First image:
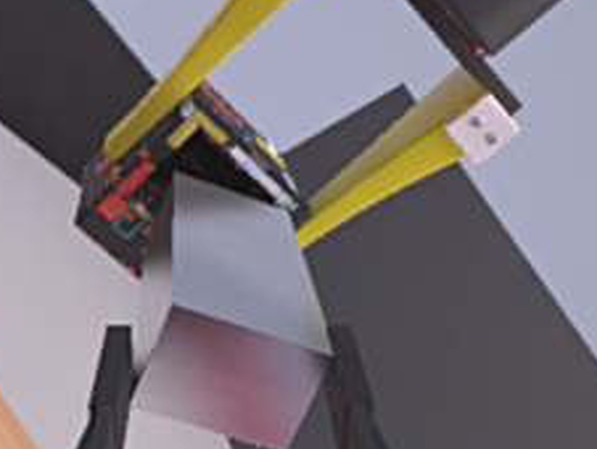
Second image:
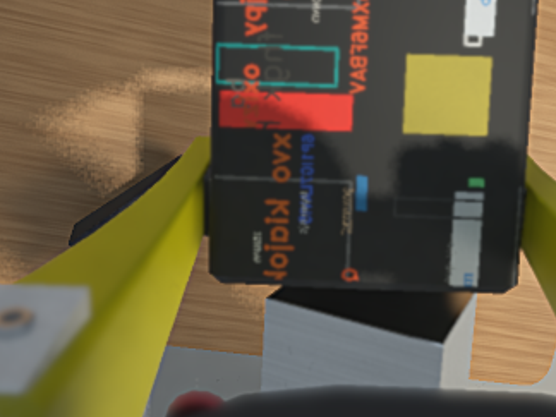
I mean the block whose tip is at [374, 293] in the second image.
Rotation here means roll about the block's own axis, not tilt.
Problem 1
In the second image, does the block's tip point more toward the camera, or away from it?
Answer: Toward
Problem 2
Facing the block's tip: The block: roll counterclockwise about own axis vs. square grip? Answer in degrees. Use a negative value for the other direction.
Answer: 21
